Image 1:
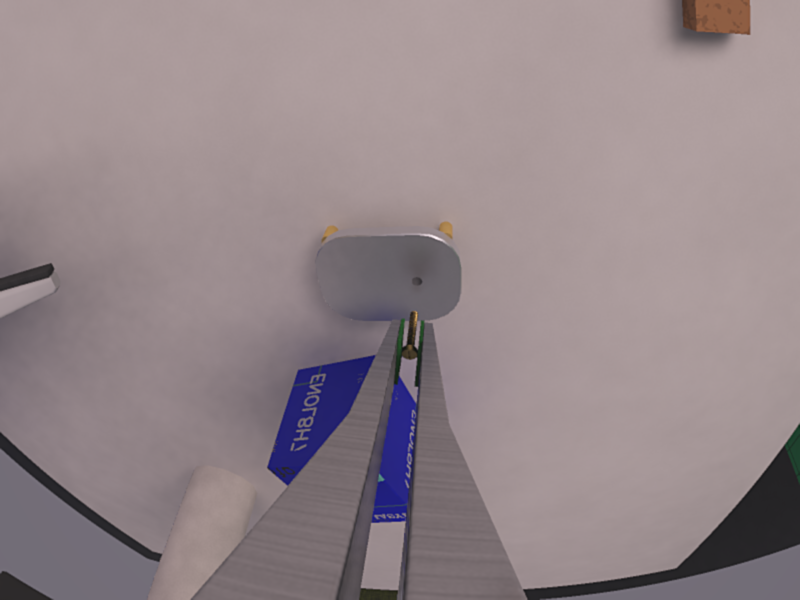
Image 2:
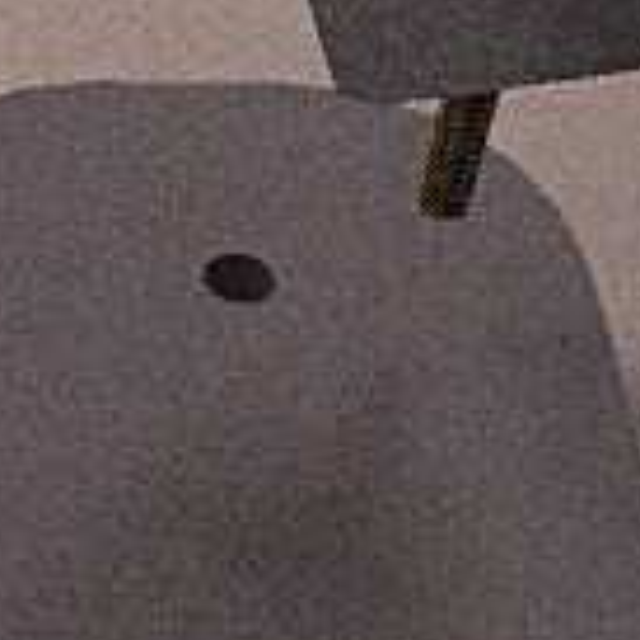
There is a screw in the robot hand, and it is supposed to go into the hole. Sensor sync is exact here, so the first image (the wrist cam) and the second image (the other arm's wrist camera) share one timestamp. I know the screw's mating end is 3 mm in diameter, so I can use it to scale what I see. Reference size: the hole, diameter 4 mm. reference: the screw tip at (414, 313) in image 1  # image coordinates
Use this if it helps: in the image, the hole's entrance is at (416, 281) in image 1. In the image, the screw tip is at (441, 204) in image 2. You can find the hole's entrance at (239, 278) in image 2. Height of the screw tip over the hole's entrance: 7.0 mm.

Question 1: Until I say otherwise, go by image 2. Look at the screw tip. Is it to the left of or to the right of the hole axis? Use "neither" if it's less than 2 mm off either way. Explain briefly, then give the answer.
Tip at (441, 204), hole at (239, 278)
Gap along the axis ≈ 7.0 mm
Pushed straight in, it lands at (416, 296)
Its miss has a component of 176.1 px right
Scale that way ≈ 18.43 px/mm
Offset = 176.1 / 18.43 = 9.6 mm
Answer: Right

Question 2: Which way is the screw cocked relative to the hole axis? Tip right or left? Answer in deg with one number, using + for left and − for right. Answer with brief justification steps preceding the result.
Tip at (441, 204)
10 mm back along its center line: (478, 66)
If it were straight, that would be at (478, 66)
The difference has a component of 0.0 px left
At about 19.34 px/mm, that's 0.0 / 19.34 = 0.0 mm
Its back end leans asin(0.0 / 10) = 0° that way
Answer: 0

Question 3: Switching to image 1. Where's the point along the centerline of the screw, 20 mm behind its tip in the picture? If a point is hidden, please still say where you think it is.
(409, 352)

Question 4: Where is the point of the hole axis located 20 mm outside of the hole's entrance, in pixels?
(412, 318)

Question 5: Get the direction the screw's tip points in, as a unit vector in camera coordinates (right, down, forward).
[0.10, -0.65, 0.76]

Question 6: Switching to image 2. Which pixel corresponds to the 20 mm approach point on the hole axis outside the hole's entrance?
(303, 5)

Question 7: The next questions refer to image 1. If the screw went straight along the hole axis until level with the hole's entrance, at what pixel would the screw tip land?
(415, 301)
